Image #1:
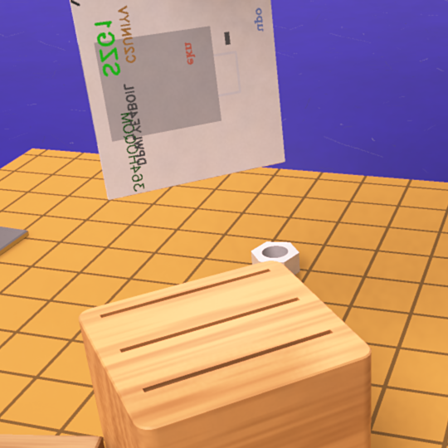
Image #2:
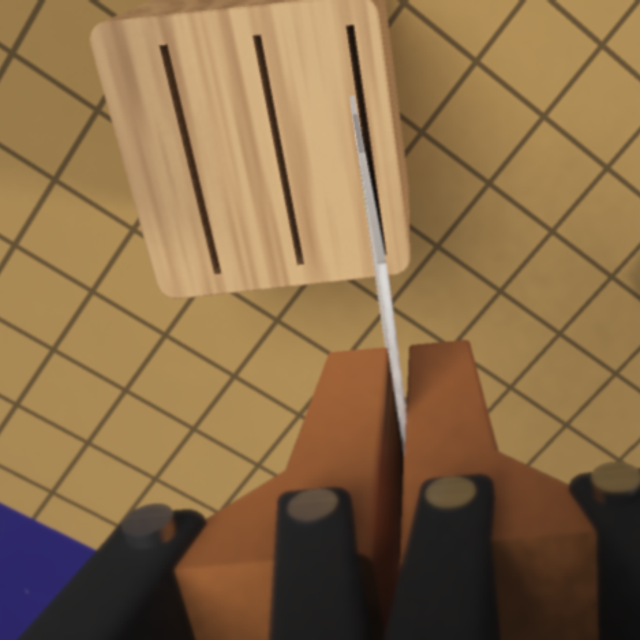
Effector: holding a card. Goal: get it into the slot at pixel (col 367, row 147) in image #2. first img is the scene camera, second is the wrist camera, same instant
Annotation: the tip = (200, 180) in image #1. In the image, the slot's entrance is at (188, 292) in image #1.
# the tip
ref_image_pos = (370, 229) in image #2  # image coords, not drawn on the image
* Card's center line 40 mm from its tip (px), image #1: (180, 37)
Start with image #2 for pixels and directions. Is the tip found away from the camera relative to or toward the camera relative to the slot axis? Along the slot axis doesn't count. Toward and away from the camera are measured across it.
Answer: Away
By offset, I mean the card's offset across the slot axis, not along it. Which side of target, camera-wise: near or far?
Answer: Far.
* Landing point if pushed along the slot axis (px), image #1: (211, 284)
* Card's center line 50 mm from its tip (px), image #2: (388, 340)
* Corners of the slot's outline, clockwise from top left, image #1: (101, 314), (267, 269), (269, 271), (102, 317)
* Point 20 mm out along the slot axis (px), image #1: (181, 233)
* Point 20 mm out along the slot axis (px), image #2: (364, 171)
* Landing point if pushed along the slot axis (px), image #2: (375, 179)
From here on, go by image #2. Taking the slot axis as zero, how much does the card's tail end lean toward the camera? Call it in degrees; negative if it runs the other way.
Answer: 1
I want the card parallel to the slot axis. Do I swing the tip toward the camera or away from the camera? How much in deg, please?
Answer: Toward, 1°
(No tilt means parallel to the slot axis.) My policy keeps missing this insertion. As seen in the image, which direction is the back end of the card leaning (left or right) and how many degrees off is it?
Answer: Right, 5 degrees
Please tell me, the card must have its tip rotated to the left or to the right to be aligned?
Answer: To the right.
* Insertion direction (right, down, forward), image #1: [0.03, 0.85, 0.52]
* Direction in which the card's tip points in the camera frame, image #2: [-0.15, -0.43, 0.89]
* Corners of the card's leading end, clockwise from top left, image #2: (350, 103), (355, 102), (388, 340), (384, 341)
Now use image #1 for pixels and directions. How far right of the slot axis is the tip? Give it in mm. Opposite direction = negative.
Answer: 7.3
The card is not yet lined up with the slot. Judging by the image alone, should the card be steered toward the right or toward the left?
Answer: Toward the left
